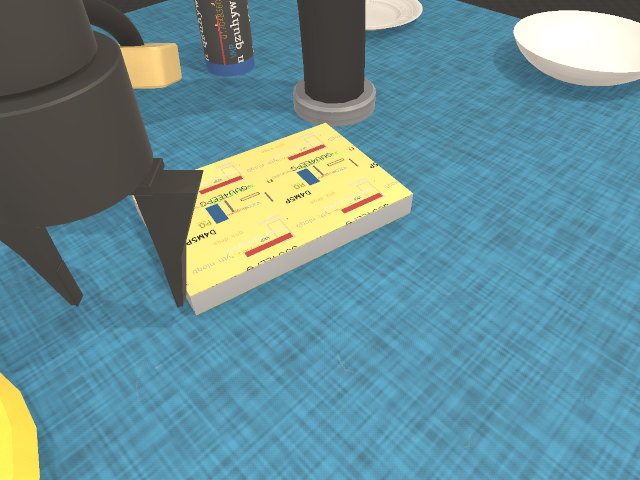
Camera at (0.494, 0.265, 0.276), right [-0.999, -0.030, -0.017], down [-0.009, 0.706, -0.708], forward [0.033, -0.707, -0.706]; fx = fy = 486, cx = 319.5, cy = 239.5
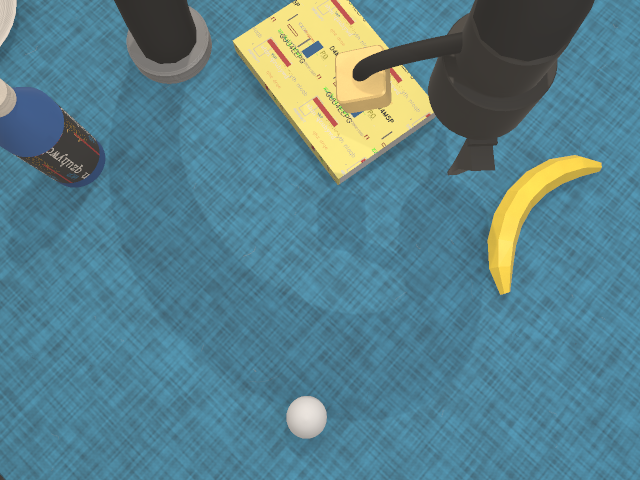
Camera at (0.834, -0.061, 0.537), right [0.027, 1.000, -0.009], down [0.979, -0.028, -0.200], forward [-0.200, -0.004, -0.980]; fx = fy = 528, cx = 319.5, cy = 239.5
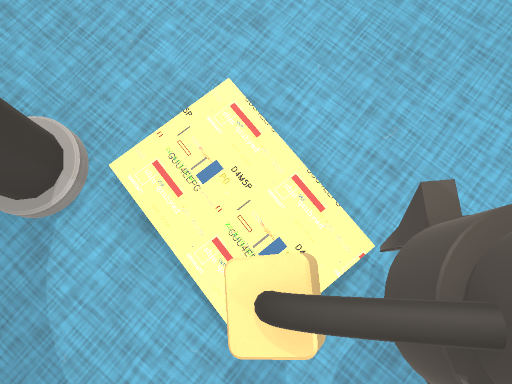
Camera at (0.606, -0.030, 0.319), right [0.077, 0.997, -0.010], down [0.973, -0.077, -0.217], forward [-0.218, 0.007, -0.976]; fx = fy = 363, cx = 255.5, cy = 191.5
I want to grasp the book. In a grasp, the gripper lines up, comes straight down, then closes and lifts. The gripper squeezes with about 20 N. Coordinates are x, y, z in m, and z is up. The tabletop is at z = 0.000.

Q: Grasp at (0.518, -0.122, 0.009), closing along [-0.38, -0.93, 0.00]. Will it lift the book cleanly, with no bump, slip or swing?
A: No.
